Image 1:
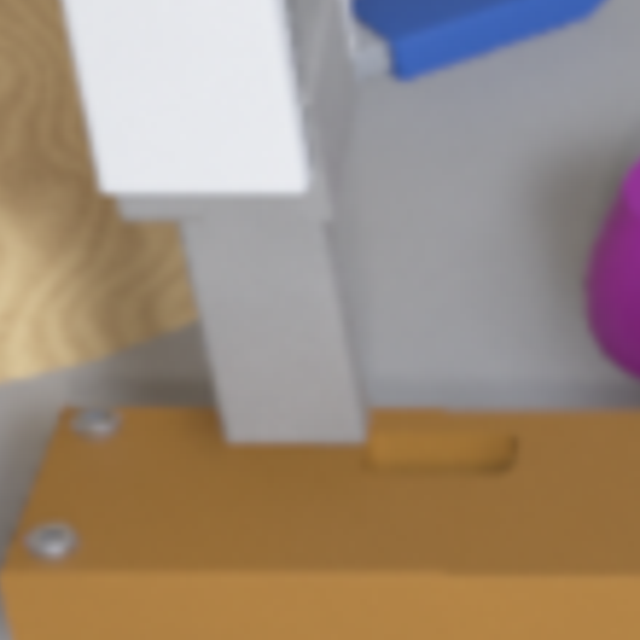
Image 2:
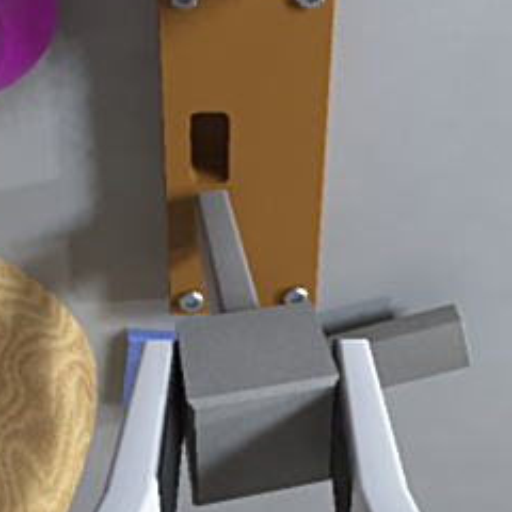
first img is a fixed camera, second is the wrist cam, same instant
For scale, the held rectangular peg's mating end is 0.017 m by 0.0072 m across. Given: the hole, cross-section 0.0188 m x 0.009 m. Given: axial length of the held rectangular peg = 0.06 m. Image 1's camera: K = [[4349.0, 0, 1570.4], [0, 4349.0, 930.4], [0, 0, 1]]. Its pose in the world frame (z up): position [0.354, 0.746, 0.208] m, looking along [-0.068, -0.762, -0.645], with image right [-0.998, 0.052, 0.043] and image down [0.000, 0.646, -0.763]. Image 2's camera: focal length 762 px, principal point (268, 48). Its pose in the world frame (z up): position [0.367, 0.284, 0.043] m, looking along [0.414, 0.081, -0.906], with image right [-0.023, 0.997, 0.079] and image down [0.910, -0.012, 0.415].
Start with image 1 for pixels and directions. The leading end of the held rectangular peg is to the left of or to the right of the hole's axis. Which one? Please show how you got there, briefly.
Tip at (298, 427), hole at (440, 453)
Gap along the axis ≈ 3.9 mm
Pushed straight in, it lands at (303, 452)
Its miss has a component of 135.6 px to the left
Scale that way ≈ 8.25 px/mm
Offset = 135.6 / 8.25 = 16.4 mm
Answer: Left

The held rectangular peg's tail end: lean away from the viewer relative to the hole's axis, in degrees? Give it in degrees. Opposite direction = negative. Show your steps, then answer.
Tip at (298, 427)
30 mm back along its center line: (259, 236)
If it were straight, that would be at (262, 217)
The difference has a component of 16.9 px toward the viewer
At about 4.3 px/mm, that's 16.9 / 4.3 = 3.9 mm
Its tail end leans asin(3.9 / 30) = 7° that way, so its tip points away from the viewer
Answer: -7

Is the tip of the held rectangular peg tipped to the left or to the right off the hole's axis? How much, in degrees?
1 deg right

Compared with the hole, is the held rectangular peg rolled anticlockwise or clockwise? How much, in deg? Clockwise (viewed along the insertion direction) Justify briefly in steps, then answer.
Across its tip, its midline runs from (233, 426) to (364, 427)
Matched to the hole, that would run from (233, 426) to (364, 428)
So it's rolled about 1° anticlockwise
Answer: 1 deg anticlockwise

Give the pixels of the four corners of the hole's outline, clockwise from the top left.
(370, 432), (521, 433), (511, 473), (358, 472)

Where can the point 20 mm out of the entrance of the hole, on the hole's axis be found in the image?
(420, 316)

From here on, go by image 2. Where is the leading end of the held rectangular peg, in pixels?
(211, 220)

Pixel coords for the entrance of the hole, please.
(209, 148)

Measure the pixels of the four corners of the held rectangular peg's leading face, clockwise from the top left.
(197, 193), (224, 190), (225, 247), (199, 250)

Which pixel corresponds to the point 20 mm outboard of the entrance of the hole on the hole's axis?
(210, 202)

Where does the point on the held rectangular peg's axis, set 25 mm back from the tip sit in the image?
(229, 296)

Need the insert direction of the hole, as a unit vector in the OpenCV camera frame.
[-0.08, -0.41, 0.91]

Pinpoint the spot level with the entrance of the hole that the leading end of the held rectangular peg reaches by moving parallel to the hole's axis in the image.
(211, 210)
